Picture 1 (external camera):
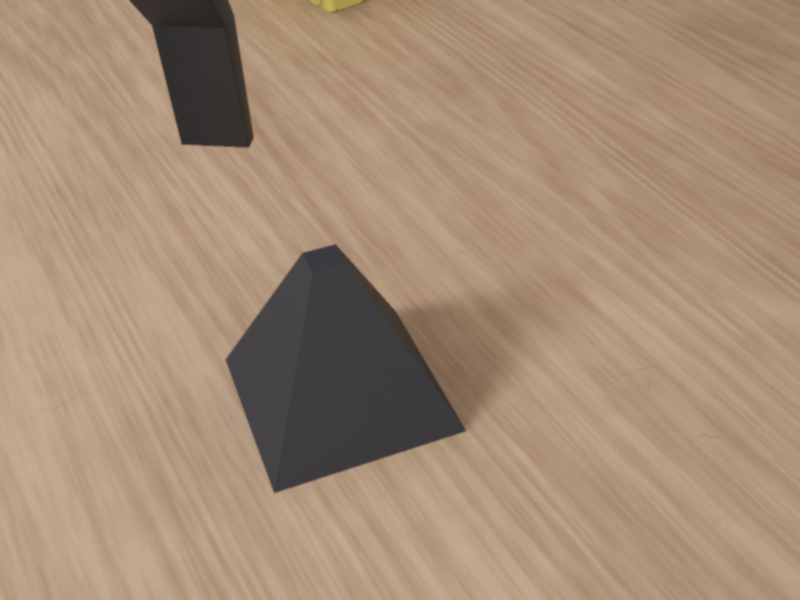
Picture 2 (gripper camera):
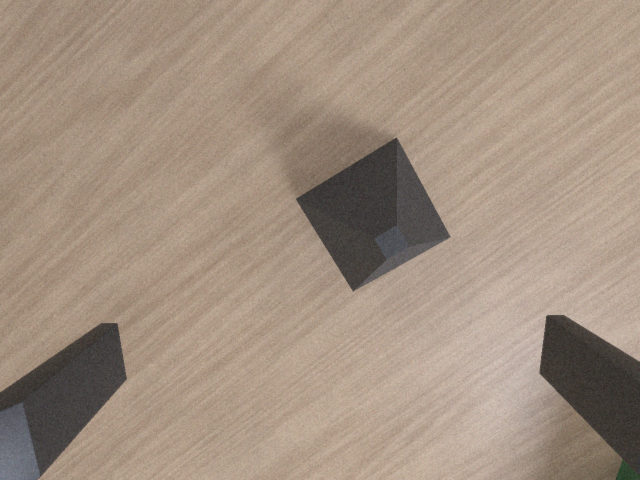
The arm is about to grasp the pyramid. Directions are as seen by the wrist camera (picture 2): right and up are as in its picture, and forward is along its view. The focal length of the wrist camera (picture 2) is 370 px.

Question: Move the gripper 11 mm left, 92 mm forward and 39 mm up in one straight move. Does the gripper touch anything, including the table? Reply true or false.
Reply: true

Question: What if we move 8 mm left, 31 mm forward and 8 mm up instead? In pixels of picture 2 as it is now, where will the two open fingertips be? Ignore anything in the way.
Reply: (147, 299) and (459, 293)

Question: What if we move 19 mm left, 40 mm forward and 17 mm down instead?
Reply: (129, 365) and (419, 361)

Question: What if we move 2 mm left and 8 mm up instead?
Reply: (114, 318) and (534, 311)

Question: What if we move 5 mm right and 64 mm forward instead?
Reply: (215, 305) and (461, 301)
